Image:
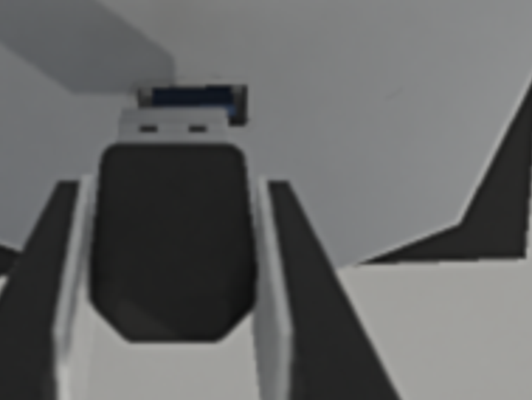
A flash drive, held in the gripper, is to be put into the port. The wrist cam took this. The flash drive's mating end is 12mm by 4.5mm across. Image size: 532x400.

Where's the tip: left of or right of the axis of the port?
left
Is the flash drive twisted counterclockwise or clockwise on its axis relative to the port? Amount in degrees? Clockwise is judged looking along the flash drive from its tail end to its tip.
3 degrees clockwise
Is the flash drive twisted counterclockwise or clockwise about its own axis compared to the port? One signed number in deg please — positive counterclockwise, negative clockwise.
-3
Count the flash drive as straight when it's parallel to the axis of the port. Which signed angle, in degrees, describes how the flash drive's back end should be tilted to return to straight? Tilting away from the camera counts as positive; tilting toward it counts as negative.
-4°
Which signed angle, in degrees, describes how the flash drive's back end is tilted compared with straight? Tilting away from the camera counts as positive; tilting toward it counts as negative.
+4°
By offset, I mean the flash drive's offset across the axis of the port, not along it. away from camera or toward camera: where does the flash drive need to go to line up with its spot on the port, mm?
toward camera, 0.7 mm
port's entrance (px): x=192, y=107
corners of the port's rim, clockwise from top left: x=136, y=87, x=247, y=83, x=248, y=126, x=138, y=130
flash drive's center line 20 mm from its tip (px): x=173, y=210
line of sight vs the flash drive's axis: 24 degrees
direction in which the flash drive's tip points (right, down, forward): [0.00, -0.49, 0.87]
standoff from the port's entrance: 4.4 mm
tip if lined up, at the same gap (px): x=193, y=120
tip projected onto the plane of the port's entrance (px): x=172, y=112
